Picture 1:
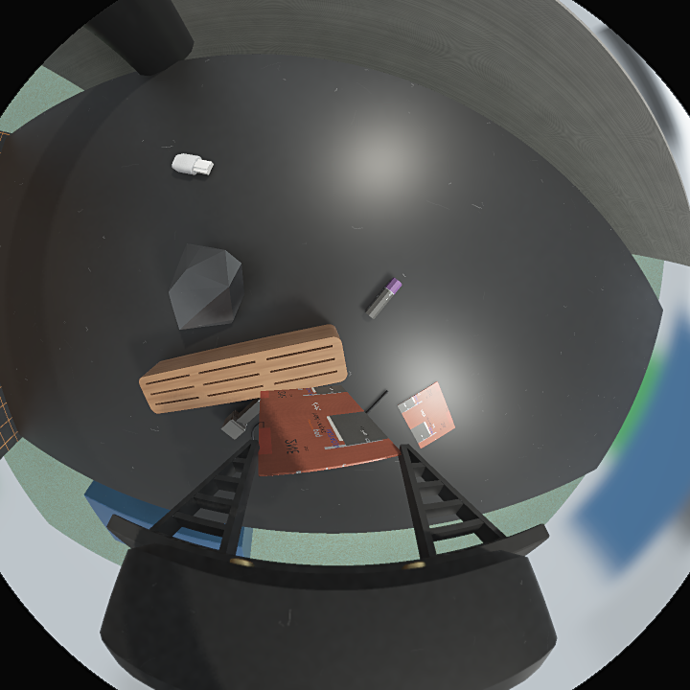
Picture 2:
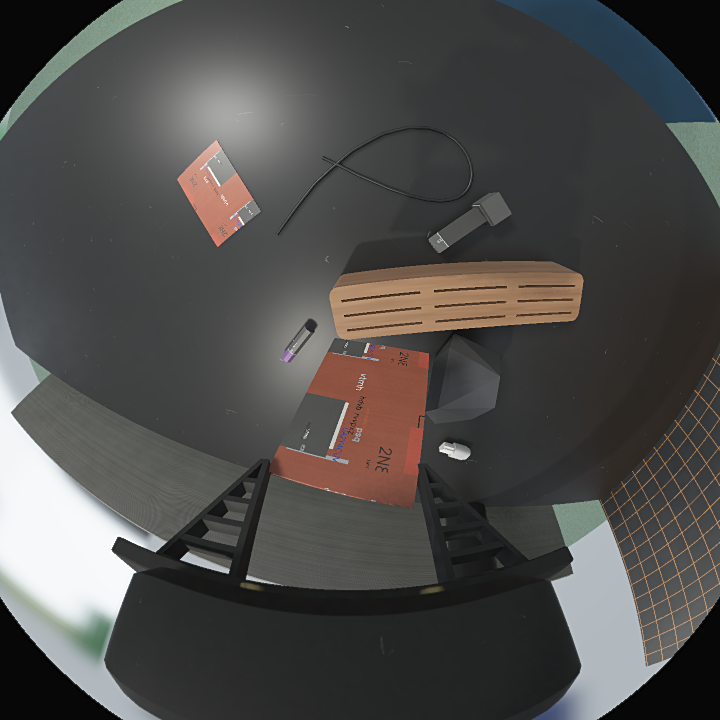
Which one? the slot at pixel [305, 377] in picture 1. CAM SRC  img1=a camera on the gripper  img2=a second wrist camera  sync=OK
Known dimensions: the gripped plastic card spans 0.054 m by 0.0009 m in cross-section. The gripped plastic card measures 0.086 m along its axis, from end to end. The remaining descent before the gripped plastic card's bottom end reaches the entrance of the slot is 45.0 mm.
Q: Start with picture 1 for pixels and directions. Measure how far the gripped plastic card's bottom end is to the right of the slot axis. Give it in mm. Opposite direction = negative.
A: -3

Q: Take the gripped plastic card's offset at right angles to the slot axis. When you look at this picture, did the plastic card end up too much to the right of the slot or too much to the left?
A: left

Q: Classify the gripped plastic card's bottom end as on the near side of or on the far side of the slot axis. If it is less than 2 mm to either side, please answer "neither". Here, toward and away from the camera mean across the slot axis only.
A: near side

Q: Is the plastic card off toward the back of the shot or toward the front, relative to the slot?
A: Toward the front

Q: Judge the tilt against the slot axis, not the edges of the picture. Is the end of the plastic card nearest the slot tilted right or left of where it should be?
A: left

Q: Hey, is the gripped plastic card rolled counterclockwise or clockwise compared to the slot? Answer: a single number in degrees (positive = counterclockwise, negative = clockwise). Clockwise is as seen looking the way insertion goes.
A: -12

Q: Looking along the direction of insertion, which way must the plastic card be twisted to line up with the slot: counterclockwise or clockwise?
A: counterclockwise

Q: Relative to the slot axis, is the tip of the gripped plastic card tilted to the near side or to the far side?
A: far side

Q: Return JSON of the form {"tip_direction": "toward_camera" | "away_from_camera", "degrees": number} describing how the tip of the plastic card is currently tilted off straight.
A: {"tip_direction": "away_from_camera", "degrees": 9}

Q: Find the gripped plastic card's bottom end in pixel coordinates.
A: (301, 389)

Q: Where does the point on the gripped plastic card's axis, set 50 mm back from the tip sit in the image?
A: (315, 423)

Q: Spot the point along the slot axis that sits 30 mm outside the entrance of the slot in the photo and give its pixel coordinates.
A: (305, 395)

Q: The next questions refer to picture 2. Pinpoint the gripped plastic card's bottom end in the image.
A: (381, 345)

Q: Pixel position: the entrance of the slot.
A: (380, 296)

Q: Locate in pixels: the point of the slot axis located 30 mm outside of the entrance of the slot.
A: (379, 312)

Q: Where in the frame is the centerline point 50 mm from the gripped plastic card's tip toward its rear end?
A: (360, 415)

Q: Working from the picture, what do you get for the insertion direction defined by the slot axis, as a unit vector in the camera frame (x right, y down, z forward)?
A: [0.08, -0.52, 0.85]

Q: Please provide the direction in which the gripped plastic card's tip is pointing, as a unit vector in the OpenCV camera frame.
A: [0.23, -0.63, 0.74]

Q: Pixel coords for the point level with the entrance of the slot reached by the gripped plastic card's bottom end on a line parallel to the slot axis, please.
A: (381, 315)

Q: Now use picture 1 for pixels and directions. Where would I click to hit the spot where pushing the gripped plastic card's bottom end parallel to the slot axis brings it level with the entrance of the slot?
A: (302, 362)
